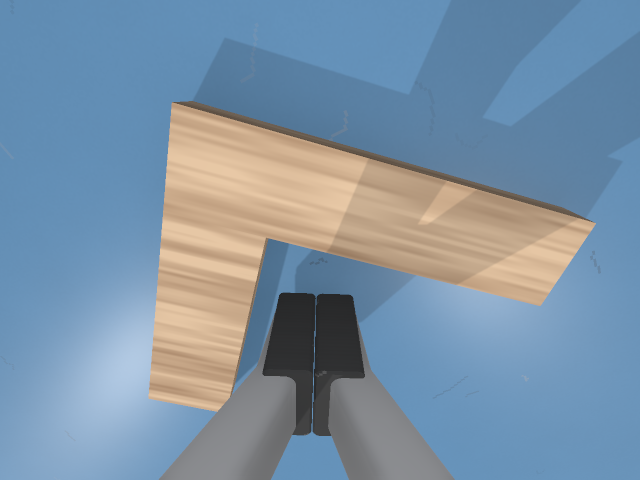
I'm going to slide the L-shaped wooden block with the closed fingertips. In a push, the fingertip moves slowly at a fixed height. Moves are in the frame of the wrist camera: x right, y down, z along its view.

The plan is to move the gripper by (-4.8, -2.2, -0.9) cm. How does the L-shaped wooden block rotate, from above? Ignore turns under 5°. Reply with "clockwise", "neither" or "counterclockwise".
clockwise
